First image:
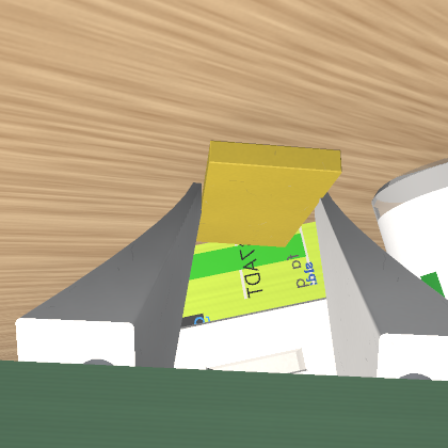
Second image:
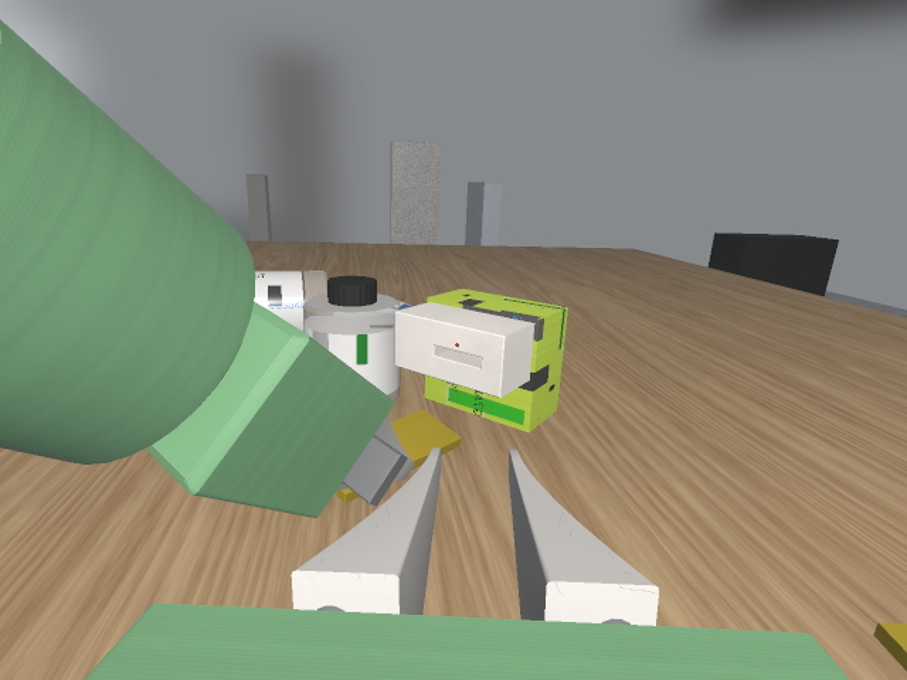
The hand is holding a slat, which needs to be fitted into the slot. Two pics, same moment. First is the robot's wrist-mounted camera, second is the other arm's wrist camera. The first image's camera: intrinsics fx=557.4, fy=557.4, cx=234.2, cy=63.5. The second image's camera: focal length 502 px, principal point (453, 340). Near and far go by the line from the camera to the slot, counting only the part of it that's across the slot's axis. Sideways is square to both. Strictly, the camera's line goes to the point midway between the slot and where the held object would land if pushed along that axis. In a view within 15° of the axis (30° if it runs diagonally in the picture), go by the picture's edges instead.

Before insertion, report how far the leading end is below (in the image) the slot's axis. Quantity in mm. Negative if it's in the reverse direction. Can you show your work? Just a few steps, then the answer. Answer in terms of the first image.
Leading end at (240, 236), slot at (256, 368)
Gap along the axis ≈ 7.2 mm
Pushed straight in, it lands at (241, 241)
Its miss has a component of 126.6 px toward the top of the picture
Scale that way ≈ 3.59 px/mm
Offset = 126.6 / 3.59 = 35.3 mm
Final answer: -35.3

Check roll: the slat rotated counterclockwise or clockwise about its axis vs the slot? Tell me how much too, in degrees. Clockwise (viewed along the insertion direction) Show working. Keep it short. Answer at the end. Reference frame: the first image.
Across its leading end, its midline runs from (196, 233) to (284, 239)
Matched to the slot, that would run from (197, 243) to (283, 229)
So it's rolled about 13° clockwise
Final answer: Clockwise, 13 degrees

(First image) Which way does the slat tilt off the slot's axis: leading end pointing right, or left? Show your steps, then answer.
Leading end at (240, 236)
50 mm back along its center line: (264, 182)
If it were straight, that would be at (236, 186)
The difference has a component of 28.2 px right
At about 4.39 px/mm, that's 28.2 / 4.39 = 6.4 mm
Its tail end leans asin(6.4 / 50) = 7° that way, so its leading end points left
Final answer: Left

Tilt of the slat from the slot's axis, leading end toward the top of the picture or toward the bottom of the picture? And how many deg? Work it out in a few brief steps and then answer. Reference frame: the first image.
Leading end at (240, 236)
50 mm back along its center line: (264, 182)
If it were straight, that would be at (236, 186)
The difference has a component of 4.2 px toward the top of the picture
At about 4.29 px/mm, that's 4.2 / 4.29 = 1.0 mm
Its tail end leans asin(1.0 / 50) = 1° that way, so its leading end points toward the bottom of the picture
Final answer: Down, 1 degree

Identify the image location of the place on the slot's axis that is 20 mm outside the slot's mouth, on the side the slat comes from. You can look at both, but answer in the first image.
(256, 366)

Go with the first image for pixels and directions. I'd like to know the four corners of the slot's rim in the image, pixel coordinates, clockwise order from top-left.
(207, 367), (301, 347), (306, 369), (210, 389)

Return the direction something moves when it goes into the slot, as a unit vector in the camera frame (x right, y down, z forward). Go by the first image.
[0.03, 0.49, 0.87]

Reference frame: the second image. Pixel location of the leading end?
(441, 426)

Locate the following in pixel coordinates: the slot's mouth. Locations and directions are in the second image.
(456, 356)

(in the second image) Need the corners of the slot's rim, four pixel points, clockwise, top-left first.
(434, 345), (481, 357), (480, 368), (433, 355)

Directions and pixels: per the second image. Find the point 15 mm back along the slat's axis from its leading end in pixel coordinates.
(419, 436)

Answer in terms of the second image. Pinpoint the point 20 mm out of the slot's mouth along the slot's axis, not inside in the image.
(431, 367)

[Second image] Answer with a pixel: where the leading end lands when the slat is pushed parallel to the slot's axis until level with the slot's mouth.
(450, 421)

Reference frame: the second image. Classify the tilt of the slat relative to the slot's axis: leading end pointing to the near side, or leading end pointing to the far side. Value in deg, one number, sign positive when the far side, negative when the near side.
-6

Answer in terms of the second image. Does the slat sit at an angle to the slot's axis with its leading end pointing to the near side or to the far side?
Near side
